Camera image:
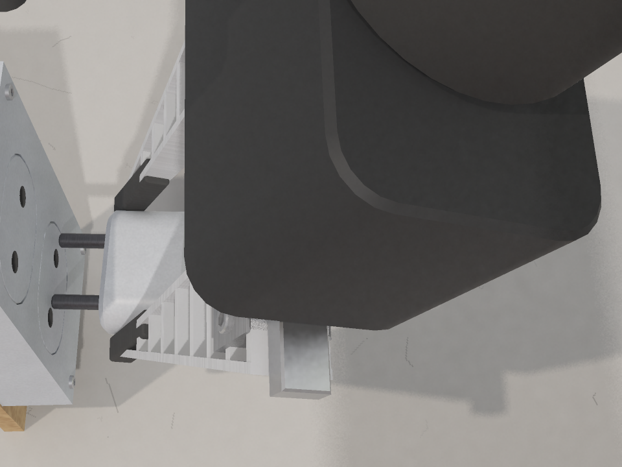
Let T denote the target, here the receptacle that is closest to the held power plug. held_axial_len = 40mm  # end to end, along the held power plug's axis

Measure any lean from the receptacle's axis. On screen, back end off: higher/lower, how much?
Lower, 3°
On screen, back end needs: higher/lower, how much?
Higher, 3°
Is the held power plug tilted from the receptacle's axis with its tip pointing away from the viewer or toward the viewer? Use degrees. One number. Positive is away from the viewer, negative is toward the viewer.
1
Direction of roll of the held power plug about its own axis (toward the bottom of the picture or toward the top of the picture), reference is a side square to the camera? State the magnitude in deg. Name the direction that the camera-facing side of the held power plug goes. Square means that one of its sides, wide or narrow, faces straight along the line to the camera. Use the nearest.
up, 18°
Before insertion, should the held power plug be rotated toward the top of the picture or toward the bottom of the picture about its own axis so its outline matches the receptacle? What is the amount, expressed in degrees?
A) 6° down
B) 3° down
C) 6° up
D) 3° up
C
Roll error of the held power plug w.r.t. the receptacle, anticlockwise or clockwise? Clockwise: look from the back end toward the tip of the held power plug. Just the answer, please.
anticlockwise
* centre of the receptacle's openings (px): [53, 287]
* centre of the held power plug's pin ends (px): [56, 270]
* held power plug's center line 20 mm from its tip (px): [124, 272]
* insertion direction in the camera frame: [-1.00, 0.02, -0.01]
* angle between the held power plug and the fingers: 63°
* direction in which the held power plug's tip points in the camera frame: [-1.00, -0.02, 0.01]
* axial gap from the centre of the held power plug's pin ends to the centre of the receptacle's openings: 1.1 mm
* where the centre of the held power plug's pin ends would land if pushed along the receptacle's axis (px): [52, 270]
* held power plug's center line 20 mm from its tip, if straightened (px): [124, 268]
